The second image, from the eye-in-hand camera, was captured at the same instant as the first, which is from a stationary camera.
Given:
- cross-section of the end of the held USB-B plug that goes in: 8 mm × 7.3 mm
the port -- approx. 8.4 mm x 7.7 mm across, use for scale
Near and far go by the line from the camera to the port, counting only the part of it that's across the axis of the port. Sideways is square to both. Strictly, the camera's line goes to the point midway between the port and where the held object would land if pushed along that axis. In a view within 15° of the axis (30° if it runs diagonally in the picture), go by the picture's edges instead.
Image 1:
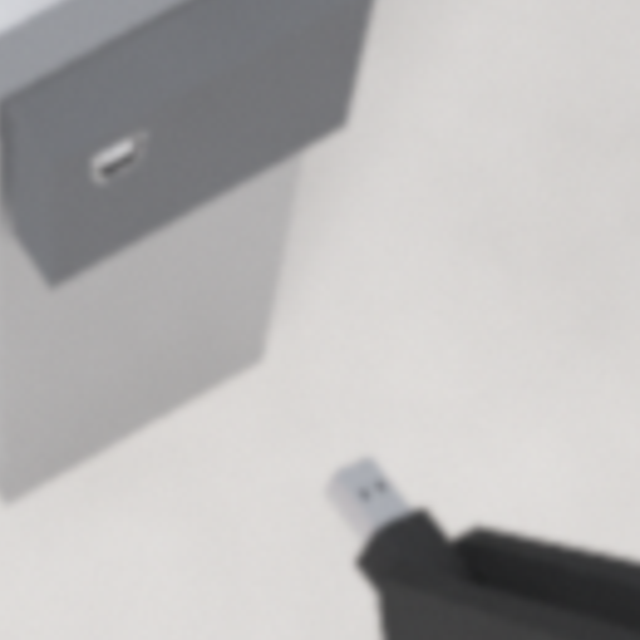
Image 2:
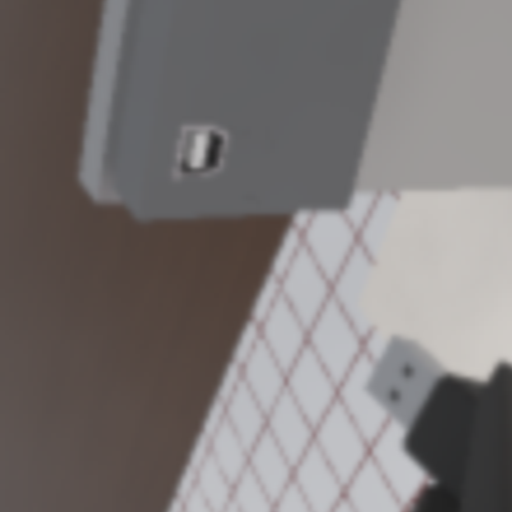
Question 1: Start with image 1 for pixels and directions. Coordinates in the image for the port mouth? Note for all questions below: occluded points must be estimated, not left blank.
(118, 158)
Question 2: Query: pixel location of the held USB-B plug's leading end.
(343, 475)
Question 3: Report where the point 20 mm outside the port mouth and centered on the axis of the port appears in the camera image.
(182, 251)
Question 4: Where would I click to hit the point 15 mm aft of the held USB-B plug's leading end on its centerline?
(399, 548)
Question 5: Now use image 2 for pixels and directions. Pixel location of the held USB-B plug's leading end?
(397, 365)
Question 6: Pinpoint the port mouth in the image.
(201, 151)
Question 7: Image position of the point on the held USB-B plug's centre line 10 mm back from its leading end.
(440, 407)
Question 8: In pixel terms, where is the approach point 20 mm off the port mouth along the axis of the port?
(250, 202)
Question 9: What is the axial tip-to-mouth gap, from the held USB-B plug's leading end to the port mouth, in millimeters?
68 mm
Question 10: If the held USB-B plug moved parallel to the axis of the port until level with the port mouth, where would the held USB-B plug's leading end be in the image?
(189, 152)
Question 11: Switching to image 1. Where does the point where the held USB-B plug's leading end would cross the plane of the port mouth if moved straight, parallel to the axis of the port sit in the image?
(118, 151)
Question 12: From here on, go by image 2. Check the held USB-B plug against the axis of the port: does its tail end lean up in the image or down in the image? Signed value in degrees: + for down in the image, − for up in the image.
0
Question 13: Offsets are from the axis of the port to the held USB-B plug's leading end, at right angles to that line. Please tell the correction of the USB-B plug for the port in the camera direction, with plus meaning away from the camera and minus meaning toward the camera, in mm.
+2 mm
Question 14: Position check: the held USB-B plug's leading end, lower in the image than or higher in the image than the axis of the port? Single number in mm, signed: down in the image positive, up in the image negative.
2
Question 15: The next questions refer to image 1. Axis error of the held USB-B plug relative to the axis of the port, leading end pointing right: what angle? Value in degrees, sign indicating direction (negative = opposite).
-2
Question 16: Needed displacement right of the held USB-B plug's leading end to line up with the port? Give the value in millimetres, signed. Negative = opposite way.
-1
